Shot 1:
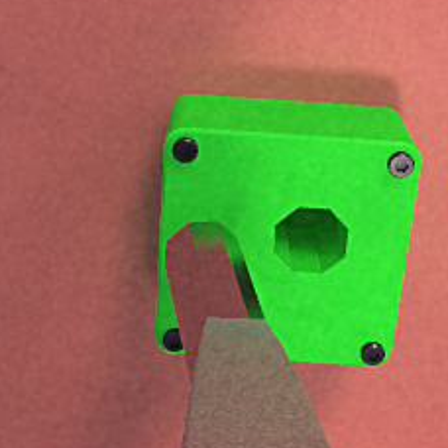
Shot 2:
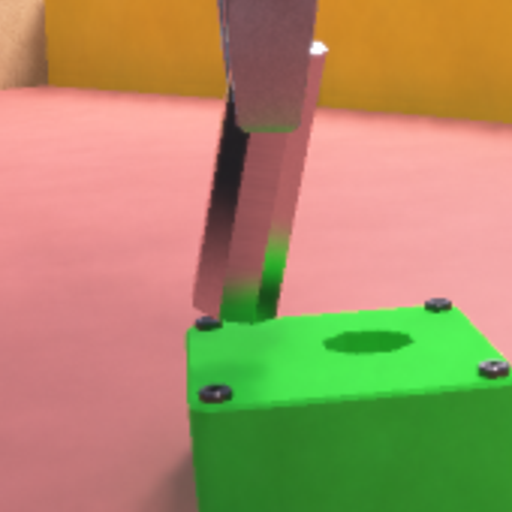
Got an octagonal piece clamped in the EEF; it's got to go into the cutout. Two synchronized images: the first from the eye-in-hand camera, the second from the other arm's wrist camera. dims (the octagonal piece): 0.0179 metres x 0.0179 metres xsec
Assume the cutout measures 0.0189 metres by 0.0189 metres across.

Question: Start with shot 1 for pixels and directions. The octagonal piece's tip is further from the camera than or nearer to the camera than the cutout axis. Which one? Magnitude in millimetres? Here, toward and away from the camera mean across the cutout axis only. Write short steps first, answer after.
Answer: Shot 1: tip at [200, 251], cutout at [310, 241]
Shot 2: tip at [233, 306], cutout at [368, 341]
Let g be the gap along the axis, d the offset away from shot 1's camera, and s the offset to the right in shot 1
s ≈ -28.1 mm
In shot 1 it looks -2.1 mm out along the axis: 0.47 g + 0.88 d + 0.11 s = -2.1
In shot 2 it looks 8.8 mm out along the axis: 0.97 g - 0.25 d + 0.07 s = 8.8
Solving: g = 10.0 mm, d = -4.2 mm
Answer: Nearer, 4.2 mm
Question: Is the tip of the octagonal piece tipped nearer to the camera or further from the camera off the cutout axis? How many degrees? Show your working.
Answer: Tip at [200, 251]
20 mm back along its center line: [215, 304]
If it were straight, that would be at [197, 292]
The difference has a component of 14.3 px further from the camera
At about 3.81 px/mm, that's 14.3 / 3.81 = 3.8 mm
Its back end leans asin(3.8 / 20) = 11° that way, so its tip points nearer to the camera
Answer: Nearer, 11°
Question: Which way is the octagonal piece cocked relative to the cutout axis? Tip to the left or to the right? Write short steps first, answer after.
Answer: Tip at [200, 251]
20 mm back along its center line: [215, 304]
If it were straight, that would be at [197, 292]
The difference has a component of 16.9 px to the right
At about 4.35 px/mm, that's 16.9 / 4.35 = 3.9 mm
Its back end leans asin(3.9 / 20) = 11° that way, so its tip points to the left
Answer: Left
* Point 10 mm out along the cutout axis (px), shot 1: [313, 260]
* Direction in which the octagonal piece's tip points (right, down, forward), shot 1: [-0.18, -0.50, 0.85]
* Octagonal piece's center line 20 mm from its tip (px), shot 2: [248, 217]
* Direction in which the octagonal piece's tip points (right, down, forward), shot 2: [-0.22, 0.93, 0.28]
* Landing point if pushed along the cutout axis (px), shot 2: [236, 351]
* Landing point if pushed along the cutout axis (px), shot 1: [201, 232]
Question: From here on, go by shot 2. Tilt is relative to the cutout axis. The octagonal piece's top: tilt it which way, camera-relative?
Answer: Away from the camera.
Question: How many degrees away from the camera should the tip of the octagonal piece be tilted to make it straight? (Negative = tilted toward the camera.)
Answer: -8°
